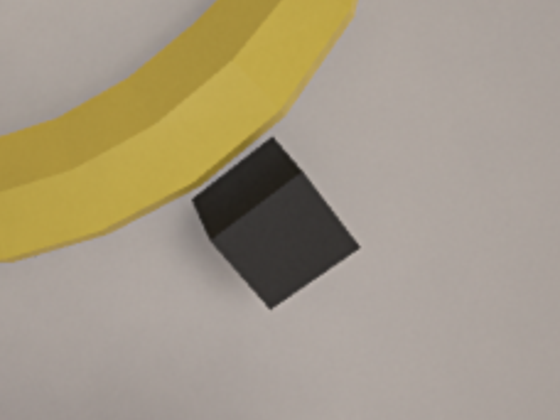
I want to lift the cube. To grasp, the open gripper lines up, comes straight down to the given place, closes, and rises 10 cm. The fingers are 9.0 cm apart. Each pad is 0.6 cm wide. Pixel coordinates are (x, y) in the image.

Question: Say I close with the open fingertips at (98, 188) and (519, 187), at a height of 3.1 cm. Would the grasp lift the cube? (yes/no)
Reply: no
